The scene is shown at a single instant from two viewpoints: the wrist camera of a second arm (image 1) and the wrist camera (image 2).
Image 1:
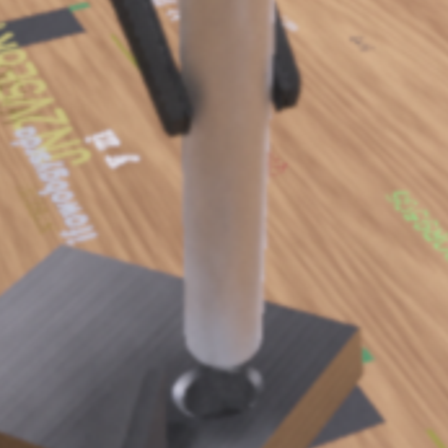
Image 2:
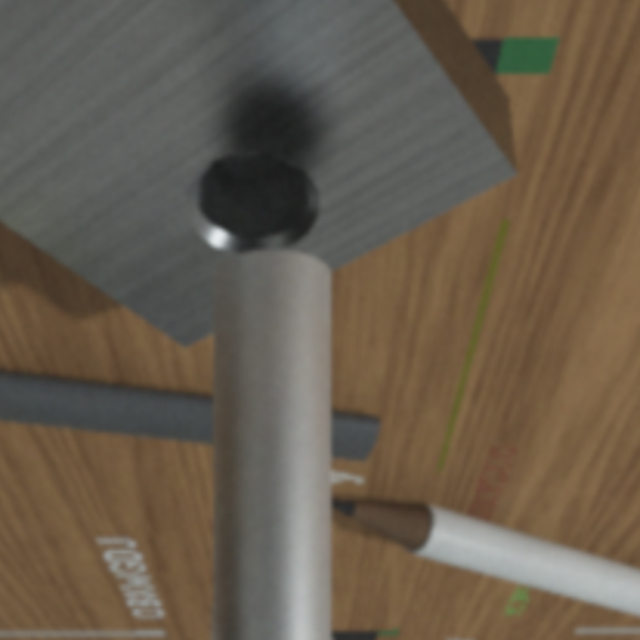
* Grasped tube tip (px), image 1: (223, 336)
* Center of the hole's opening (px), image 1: (218, 389)
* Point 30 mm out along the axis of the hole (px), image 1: (202, 267)
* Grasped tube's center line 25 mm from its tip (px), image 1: (224, 255)
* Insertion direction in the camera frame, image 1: [0.06, 0.87, 0.50]
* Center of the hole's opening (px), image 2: (252, 206)
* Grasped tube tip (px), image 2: (272, 275)
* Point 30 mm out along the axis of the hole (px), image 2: (249, 398)
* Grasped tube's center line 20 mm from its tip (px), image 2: (272, 428)
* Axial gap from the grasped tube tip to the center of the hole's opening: 12 mm
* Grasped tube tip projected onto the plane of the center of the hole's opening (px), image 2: (272, 201)
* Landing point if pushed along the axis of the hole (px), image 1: (229, 383)
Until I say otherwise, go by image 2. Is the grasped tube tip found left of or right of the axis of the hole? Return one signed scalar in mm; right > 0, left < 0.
3
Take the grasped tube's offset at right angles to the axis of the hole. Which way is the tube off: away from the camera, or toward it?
toward
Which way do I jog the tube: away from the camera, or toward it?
away
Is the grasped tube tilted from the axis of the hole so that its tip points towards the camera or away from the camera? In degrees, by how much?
17° towards
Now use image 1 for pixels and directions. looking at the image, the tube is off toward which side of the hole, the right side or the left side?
the right side
